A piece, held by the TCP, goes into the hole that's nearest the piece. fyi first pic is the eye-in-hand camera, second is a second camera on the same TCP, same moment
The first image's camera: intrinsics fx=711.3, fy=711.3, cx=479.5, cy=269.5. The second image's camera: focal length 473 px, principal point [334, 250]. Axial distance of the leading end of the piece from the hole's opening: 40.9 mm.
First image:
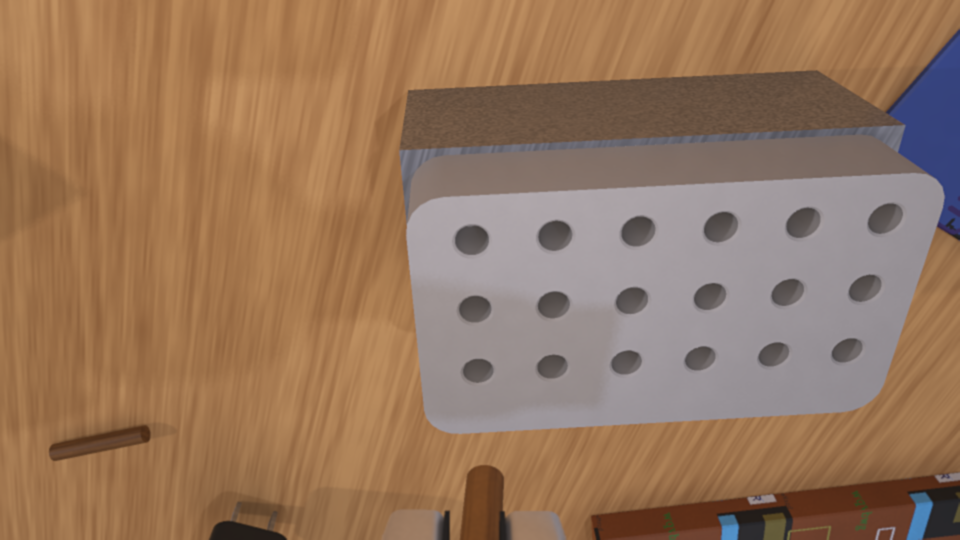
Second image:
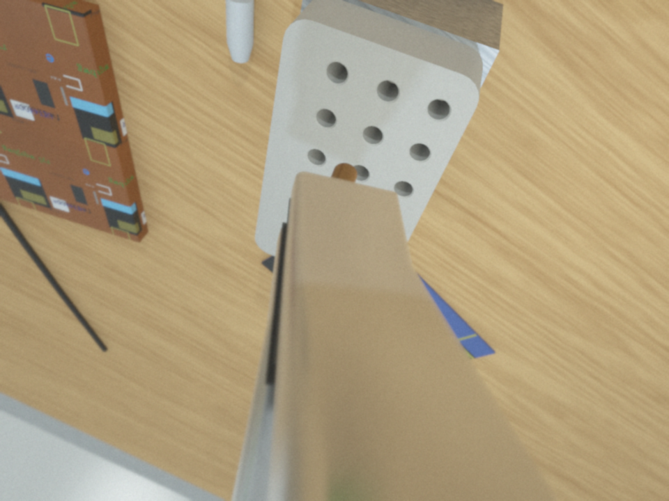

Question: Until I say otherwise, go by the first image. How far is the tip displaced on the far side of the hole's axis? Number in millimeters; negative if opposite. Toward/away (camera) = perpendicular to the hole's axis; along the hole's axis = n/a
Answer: 1.6
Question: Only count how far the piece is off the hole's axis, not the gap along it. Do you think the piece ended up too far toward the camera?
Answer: No
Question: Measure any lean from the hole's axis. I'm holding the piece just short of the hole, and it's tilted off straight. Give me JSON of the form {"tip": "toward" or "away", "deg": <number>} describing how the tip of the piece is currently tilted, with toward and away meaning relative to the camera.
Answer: {"tip": "away", "deg": 3}
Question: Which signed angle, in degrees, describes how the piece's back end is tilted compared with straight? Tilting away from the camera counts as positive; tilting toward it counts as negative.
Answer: -3°
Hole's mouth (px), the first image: [475, 310]
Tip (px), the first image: [485, 479]
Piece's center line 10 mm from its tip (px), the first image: [481, 534]
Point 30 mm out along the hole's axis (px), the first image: [482, 418]
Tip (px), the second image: [345, 173]
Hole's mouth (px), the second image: [387, 91]
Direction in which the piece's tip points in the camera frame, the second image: [0.19, -0.64, 0.75]
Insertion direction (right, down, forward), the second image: [0.27, -0.69, 0.67]
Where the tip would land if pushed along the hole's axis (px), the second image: [382, 89]
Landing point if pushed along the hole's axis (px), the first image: [475, 317]
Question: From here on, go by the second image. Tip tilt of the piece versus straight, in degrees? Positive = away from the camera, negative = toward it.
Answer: +6°
